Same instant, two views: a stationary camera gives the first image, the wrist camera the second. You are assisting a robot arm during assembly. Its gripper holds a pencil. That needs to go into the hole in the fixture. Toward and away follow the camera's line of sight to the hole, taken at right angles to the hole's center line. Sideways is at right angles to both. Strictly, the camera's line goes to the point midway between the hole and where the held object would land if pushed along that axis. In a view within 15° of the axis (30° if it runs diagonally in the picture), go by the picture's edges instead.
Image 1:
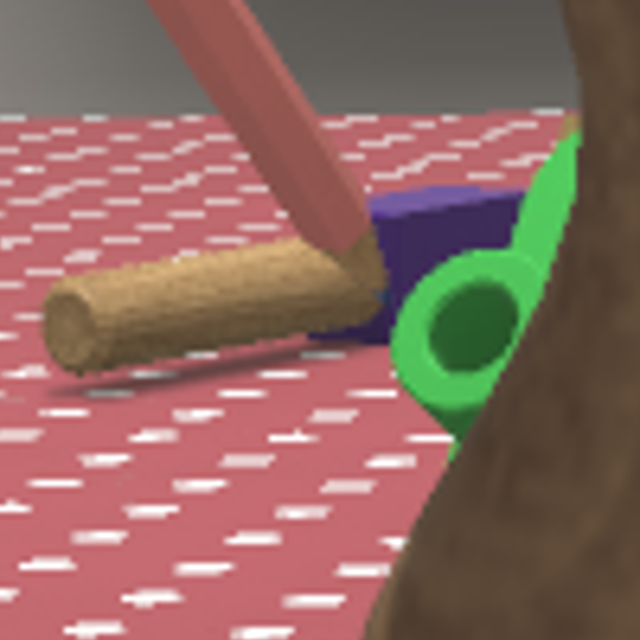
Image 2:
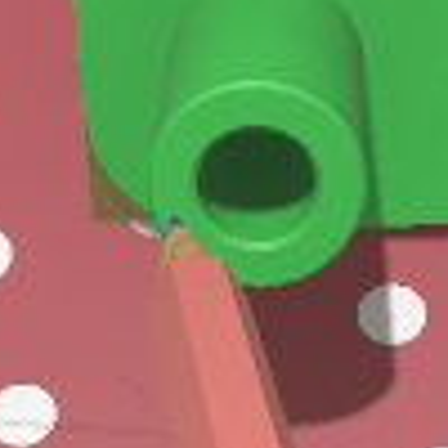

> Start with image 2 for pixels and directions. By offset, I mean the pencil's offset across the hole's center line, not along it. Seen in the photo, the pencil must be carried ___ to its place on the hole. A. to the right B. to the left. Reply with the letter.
A

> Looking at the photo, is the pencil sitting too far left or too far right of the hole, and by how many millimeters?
Too far left, 6.1 mm

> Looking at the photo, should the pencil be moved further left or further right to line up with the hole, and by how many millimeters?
Further right, 6.1 mm

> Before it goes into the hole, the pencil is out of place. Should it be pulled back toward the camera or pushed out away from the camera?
Pulled back

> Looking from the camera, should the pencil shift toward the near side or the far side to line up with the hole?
Near side

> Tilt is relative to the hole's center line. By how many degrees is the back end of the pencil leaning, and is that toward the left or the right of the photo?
8.6°, toward the right.

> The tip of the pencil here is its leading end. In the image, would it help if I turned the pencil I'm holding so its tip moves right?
Yes

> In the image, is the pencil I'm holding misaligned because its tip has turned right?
No

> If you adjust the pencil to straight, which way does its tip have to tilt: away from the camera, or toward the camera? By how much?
Toward the camera, 3.5 degrees

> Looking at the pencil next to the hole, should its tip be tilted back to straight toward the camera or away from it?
Its tip should be tilted back toward the camera.
